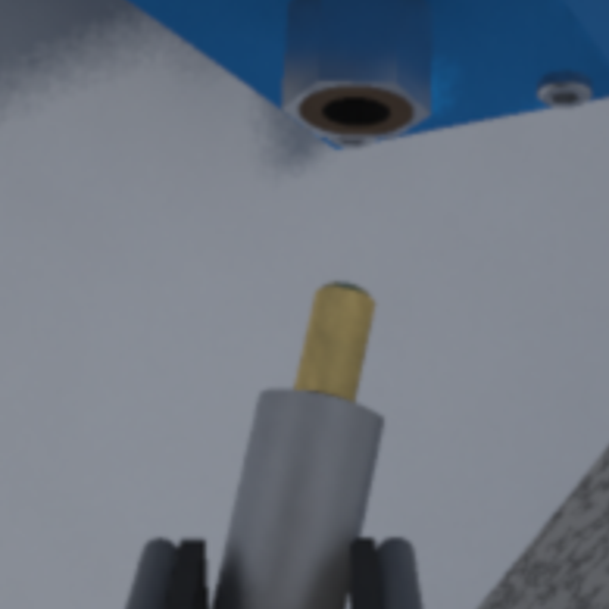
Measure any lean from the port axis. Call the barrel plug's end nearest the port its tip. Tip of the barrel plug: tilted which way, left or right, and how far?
10° to the right

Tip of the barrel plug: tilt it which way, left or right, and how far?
10° to the left

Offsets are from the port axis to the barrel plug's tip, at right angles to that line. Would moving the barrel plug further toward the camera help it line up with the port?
Yes

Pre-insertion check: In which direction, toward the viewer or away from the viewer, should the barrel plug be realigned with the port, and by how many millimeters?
Toward the viewer, 5.8 mm
